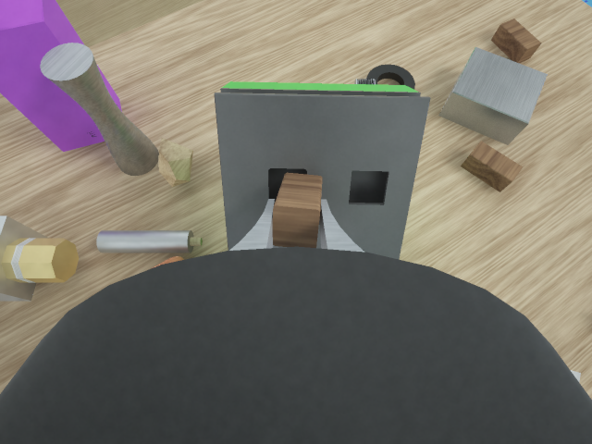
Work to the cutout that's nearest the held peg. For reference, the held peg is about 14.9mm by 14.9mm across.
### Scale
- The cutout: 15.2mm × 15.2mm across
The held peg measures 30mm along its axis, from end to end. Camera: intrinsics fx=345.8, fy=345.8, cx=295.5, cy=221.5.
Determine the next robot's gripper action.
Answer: Tilt the held peg's rear end 4.9° right, pivoting on its tip. Turn it 2.5° counterclockwise, as seen from its rear end. Shift the held peg 5.9 mm left and 1.6 mm to the near side. Then push it straight in.

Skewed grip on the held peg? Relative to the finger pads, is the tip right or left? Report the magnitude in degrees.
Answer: 4.8° right

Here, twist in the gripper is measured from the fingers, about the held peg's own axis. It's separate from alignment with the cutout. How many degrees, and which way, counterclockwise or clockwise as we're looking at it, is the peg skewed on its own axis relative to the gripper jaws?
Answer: 3.2 degrees clockwise

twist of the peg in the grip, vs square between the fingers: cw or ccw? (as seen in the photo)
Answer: cw

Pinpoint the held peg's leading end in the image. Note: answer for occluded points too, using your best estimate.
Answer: [302, 191]

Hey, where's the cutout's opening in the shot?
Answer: [287, 186]

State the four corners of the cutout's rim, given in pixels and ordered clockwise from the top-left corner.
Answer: [268, 168], [307, 168], [306, 204], [268, 203]

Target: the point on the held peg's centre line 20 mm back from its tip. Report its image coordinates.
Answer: [297, 214]

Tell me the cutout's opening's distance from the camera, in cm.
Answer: 13.9 cm

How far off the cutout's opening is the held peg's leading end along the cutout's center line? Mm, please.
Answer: 0.8 mm

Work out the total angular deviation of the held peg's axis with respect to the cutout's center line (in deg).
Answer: 4.9
